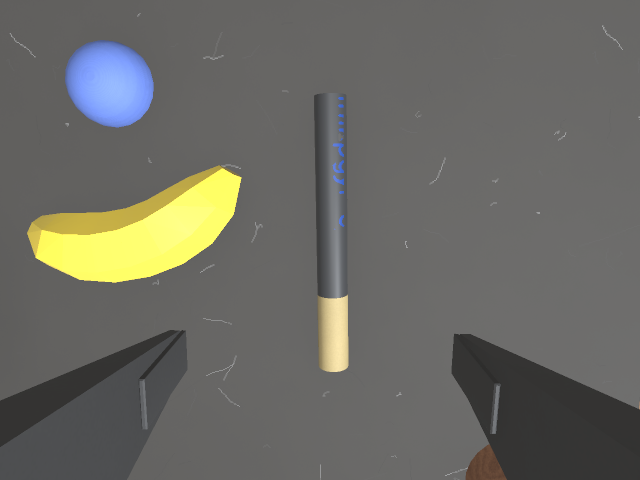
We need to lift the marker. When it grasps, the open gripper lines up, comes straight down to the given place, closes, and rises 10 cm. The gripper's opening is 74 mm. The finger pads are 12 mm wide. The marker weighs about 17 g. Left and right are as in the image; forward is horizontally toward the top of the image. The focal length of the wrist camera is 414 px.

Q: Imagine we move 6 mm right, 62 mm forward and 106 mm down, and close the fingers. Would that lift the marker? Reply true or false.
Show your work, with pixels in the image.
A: Open fingertips: (259, 145) and (405, 147)
Their height above the table: 4 mm
Way in: clear.
The fingers overlap it by 12 mm from their tips.
Width at the pads: 15 mm
Once gripped, the pads press on it head-on.
Weight: about 17 g
Center of mass: (331, 238), 47 mm horizontally from the middle of where it's gripped
The pads can hold that.
Answer: true

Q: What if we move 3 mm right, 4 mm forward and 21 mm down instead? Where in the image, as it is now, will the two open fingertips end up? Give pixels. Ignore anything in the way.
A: (215, 310) and (441, 313)
